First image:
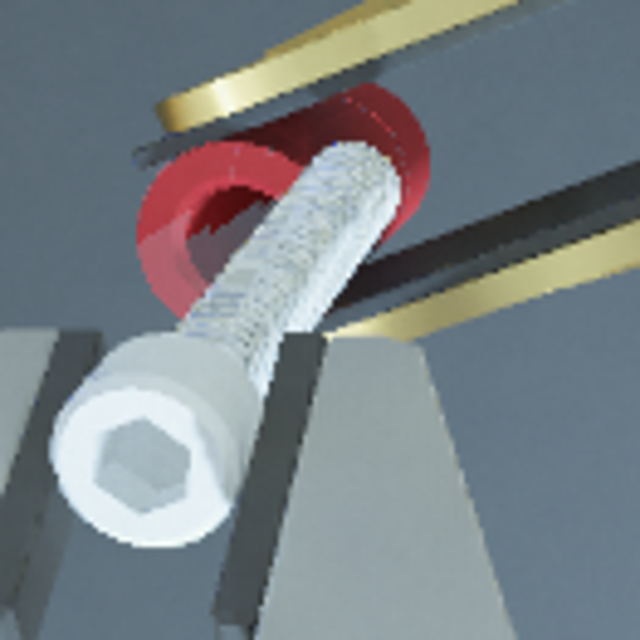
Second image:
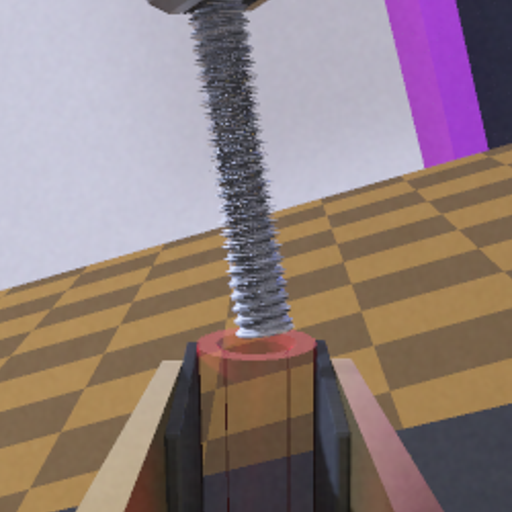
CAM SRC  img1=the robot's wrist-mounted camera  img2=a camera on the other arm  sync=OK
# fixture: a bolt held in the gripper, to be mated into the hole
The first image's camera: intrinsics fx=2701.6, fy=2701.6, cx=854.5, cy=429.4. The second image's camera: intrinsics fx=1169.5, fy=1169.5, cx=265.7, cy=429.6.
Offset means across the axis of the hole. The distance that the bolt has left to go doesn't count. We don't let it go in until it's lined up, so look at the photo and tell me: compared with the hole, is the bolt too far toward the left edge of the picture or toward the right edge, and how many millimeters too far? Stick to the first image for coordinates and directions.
Toward the right edge, 8.5 mm

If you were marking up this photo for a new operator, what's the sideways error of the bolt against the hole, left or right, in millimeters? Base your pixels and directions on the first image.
Right, 8.5 mm

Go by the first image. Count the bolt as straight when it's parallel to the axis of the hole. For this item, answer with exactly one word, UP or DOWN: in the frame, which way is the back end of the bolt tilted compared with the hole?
DOWN

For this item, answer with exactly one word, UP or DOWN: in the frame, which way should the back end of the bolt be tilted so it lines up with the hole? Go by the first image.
UP

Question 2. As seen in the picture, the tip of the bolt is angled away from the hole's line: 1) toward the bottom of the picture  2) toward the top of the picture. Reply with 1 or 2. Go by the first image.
2

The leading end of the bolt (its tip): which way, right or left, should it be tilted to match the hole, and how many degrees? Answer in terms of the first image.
Left, 4°

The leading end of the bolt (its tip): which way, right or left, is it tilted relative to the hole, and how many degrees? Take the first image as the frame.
Right, 4°

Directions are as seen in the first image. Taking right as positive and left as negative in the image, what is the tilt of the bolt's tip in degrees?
4°

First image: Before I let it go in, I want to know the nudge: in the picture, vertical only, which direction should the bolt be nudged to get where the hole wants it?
Down

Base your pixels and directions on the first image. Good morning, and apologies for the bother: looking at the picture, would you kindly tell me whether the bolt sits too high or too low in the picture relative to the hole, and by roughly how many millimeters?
Too high, by 4.3 mm

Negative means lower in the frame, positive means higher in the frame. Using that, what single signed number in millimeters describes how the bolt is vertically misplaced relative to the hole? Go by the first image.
+4.3 mm
